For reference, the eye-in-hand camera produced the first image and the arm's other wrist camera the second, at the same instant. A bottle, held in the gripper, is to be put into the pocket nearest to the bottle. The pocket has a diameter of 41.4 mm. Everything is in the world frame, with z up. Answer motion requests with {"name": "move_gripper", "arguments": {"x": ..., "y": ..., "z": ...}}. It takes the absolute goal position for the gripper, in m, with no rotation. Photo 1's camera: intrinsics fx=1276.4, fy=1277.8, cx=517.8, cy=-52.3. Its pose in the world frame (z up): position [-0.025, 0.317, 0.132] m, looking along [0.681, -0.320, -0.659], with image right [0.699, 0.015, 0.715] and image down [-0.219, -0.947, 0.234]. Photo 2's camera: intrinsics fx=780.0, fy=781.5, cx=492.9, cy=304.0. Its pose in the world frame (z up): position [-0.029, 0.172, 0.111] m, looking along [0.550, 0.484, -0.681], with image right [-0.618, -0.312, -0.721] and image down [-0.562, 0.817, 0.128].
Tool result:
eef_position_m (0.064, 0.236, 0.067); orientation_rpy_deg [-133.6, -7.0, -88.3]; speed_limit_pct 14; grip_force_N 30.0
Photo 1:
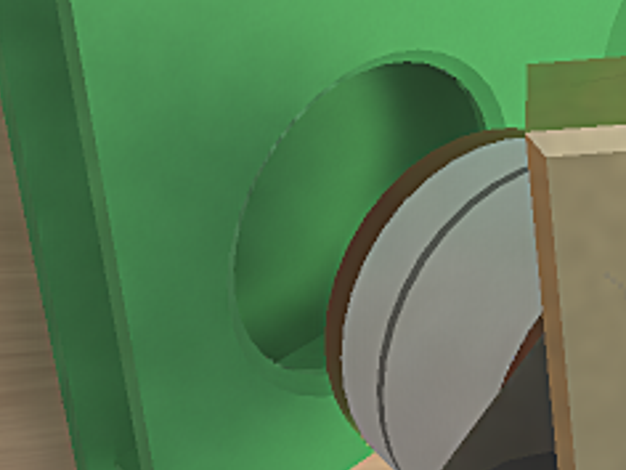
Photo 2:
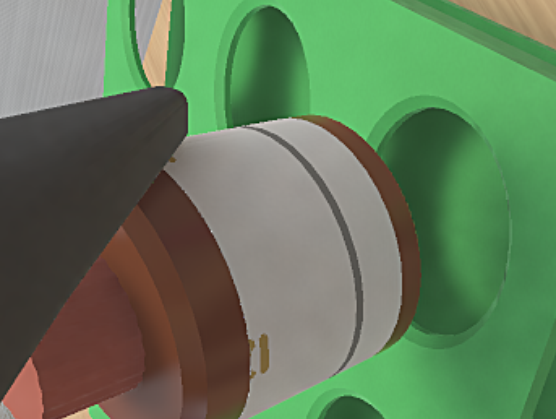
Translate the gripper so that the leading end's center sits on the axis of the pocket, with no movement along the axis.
{"name": "move_gripper", "arguments": {"x": 0.066, "y": 0.236, "z": 0.067}}
